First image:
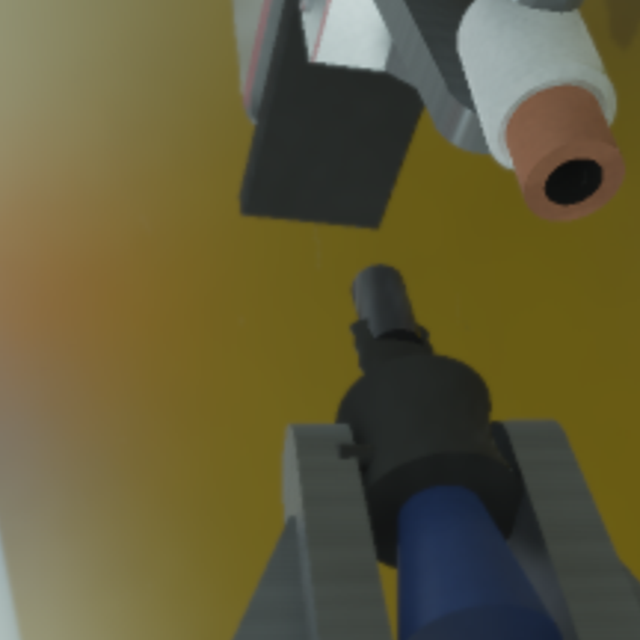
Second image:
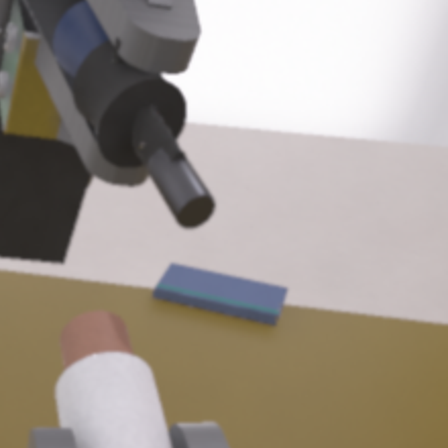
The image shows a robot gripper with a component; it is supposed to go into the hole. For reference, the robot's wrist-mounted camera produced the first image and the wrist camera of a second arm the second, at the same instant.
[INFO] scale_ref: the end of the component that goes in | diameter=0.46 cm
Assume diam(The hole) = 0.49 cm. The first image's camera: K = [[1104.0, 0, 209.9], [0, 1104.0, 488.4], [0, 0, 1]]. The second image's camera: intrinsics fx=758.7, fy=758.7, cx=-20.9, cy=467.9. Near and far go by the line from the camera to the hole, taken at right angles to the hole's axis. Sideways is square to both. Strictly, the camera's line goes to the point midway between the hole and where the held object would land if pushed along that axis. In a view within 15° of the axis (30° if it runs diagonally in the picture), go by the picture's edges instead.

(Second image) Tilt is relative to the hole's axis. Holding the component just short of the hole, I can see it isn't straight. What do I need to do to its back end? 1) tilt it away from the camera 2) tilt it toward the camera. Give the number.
1
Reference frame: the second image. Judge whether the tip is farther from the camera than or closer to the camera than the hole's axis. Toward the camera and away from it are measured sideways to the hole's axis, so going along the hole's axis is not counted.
closer
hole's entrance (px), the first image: (573,182)
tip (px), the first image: (377,285)
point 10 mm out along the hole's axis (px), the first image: (604,262)
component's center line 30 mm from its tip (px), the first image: (444,530)
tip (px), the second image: (196,212)
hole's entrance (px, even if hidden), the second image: (93,336)
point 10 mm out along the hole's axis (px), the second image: (82,284)
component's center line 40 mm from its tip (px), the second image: (89,40)
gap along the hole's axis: 4 mm
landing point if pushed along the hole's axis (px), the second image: (204,233)
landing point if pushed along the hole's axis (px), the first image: (371,256)
